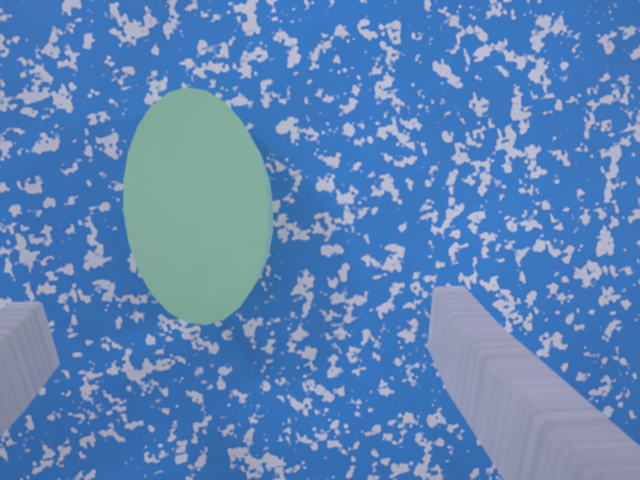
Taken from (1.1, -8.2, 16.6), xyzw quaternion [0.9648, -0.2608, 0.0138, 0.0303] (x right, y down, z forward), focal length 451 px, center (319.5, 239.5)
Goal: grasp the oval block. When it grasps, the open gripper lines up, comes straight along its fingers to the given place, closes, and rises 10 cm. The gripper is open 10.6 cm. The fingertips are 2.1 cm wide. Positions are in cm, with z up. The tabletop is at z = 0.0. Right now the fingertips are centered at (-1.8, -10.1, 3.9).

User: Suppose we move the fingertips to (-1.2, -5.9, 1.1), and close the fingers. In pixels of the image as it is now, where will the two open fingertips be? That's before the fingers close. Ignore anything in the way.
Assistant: (46, 194) and (362, 185)

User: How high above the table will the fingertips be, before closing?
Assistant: 1.1 cm

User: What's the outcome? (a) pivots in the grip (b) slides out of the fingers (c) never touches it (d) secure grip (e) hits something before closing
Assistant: d

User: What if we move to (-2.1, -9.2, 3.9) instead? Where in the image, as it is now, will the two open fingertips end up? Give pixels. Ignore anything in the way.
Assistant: (25, 311) and (406, 297)

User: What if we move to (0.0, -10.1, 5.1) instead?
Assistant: (89, 310) and (501, 294)
